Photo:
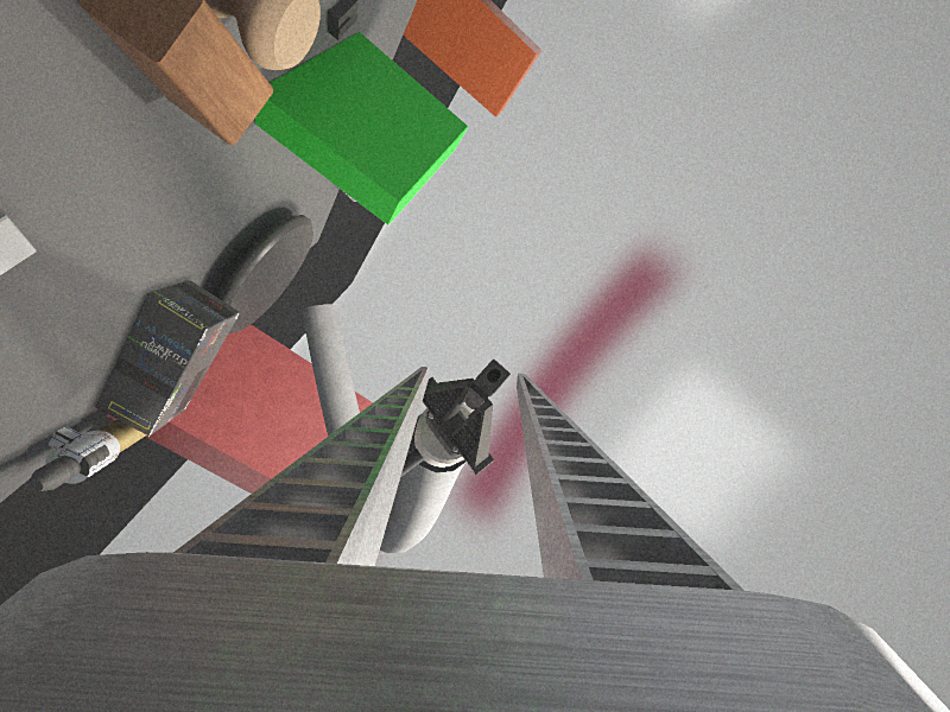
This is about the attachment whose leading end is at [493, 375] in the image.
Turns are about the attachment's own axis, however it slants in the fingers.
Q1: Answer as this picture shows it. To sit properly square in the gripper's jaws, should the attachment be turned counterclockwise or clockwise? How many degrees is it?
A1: Clockwise, 11°
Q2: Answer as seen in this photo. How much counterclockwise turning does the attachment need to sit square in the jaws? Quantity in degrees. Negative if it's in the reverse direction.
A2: -11
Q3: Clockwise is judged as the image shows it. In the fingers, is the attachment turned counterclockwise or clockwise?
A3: Counterclockwise
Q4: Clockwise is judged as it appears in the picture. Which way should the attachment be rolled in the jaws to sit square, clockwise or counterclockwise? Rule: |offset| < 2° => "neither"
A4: Clockwise
